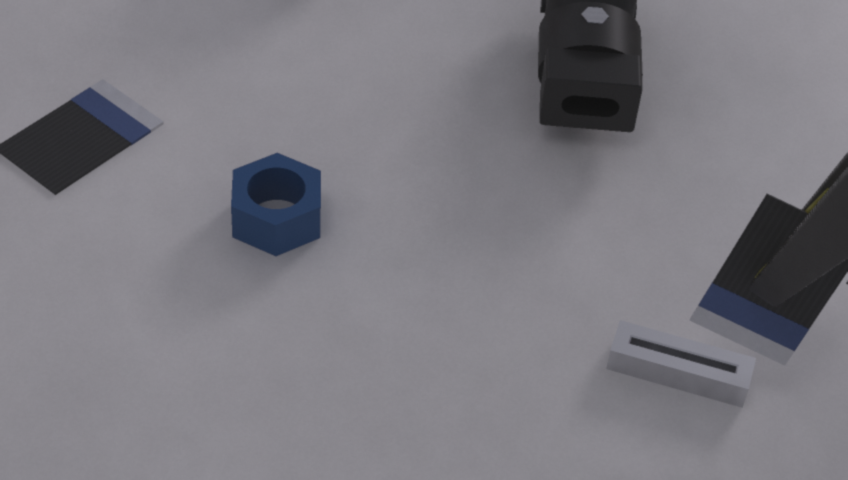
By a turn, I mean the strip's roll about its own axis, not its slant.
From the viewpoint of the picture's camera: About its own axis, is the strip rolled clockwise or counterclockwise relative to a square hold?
counterclockwise

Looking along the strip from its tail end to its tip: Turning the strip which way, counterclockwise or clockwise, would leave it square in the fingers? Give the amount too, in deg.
14° clockwise

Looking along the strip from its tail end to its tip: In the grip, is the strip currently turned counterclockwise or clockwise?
counterclockwise

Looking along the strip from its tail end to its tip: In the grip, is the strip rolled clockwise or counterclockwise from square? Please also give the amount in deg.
14° counterclockwise
